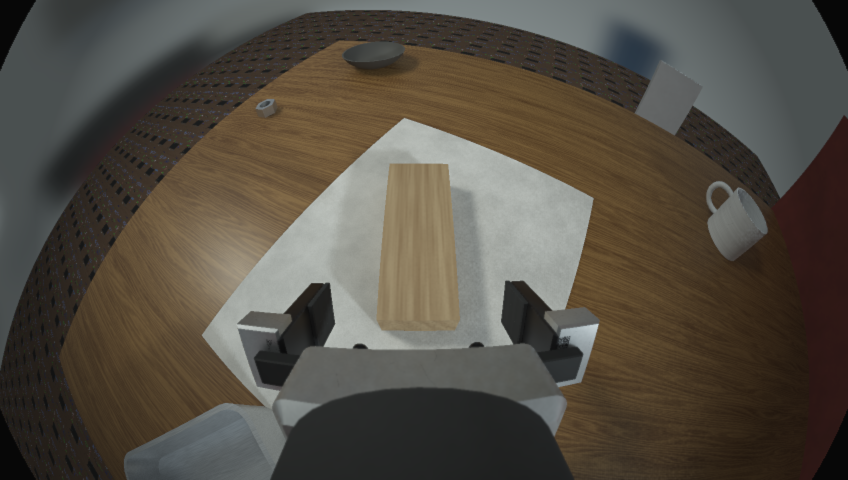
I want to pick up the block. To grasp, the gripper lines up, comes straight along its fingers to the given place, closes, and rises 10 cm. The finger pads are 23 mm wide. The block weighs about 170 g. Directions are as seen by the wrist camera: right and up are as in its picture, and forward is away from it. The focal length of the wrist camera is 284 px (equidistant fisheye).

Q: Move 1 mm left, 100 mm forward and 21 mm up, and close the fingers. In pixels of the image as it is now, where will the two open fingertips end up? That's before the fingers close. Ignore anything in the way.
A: (368, 252) and (469, 251)

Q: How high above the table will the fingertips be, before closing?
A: 18 mm

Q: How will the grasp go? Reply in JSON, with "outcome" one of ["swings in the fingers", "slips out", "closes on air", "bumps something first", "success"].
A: {"outcome": "success"}

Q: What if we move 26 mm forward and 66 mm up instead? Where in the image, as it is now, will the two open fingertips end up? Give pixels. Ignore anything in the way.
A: (346, 183) and (491, 182)

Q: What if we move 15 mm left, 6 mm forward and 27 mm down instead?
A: (314, 347) and (470, 348)

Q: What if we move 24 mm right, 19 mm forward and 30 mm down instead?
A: (385, 348) and (528, 341)

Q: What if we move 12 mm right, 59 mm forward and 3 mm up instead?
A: (375, 281) and (496, 279)

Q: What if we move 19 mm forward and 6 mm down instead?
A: (342, 306) and (492, 305)

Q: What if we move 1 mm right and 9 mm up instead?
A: (334, 286) and (505, 284)

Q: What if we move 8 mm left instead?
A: (317, 302) and (487, 302)

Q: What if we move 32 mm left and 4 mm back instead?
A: (274, 301) and (440, 305)
